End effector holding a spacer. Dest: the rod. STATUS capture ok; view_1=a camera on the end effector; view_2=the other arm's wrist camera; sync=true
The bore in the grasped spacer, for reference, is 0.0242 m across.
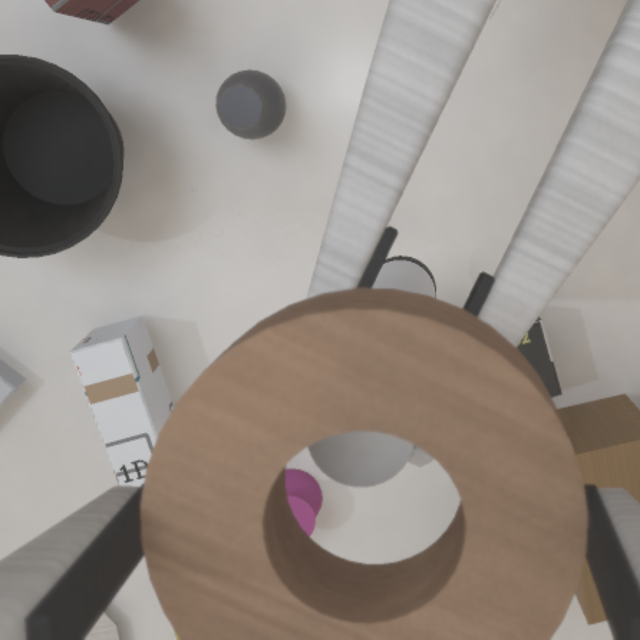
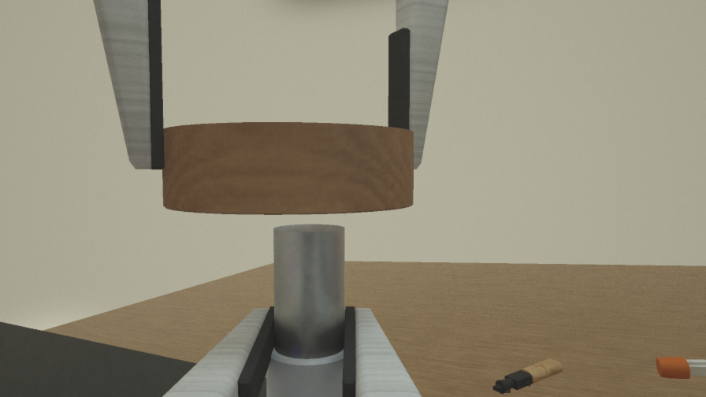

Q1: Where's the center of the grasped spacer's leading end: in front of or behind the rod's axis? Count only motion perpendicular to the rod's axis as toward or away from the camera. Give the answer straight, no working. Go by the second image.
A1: Behind
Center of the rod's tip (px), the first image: (360, 435)
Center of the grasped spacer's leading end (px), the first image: (374, 480)
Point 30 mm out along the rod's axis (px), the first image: (335, 525)
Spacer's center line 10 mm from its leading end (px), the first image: (368, 510)
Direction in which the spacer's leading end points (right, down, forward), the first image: [0.00, -0.15, 0.99]
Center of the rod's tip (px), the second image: (309, 228)
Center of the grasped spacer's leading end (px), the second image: (292, 204)
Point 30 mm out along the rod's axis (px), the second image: (308, 87)
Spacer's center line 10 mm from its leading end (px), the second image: (291, 158)
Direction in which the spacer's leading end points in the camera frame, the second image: [0.00, 1.00, 0.06]
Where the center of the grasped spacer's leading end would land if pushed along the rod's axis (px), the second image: (292, 226)
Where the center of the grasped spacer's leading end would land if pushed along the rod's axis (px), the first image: (376, 467)
